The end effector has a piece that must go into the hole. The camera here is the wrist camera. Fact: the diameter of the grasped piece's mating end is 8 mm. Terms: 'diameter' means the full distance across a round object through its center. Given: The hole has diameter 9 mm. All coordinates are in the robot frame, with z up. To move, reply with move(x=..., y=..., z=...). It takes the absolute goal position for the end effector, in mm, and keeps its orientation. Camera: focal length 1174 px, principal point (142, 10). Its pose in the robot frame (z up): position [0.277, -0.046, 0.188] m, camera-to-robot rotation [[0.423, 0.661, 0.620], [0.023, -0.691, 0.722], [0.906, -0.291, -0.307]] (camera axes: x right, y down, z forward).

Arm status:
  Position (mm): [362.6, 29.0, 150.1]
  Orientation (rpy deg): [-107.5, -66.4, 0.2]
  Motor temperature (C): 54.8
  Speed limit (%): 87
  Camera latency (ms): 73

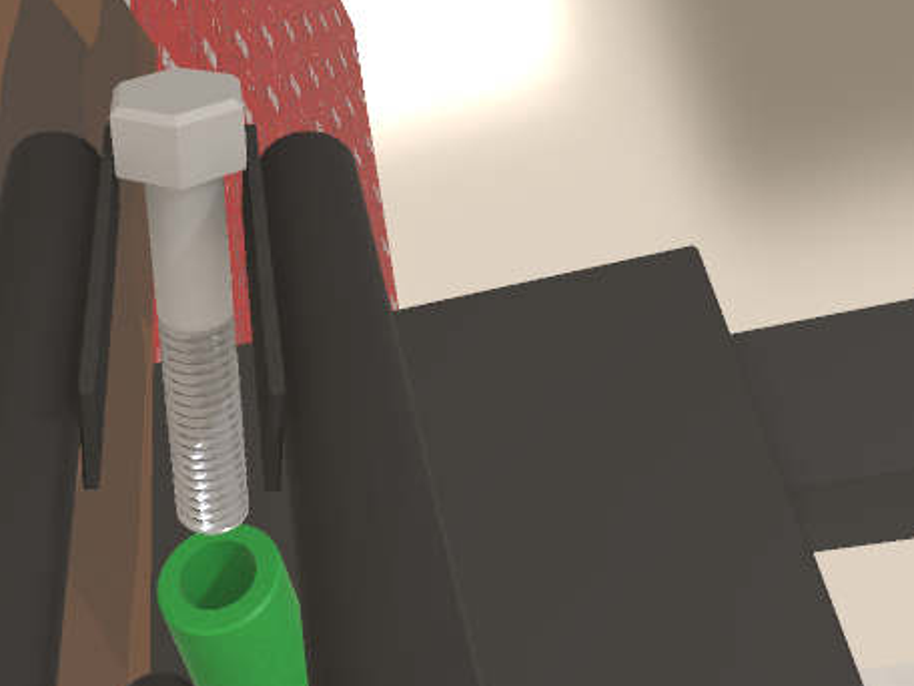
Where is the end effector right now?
[362.6, 29.0, 150.1]
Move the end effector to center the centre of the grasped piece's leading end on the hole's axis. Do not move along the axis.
move(x=362.3, y=28.6, z=147.9)
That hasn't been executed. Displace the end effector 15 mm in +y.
move(x=362.6, y=44.0, z=150.1)
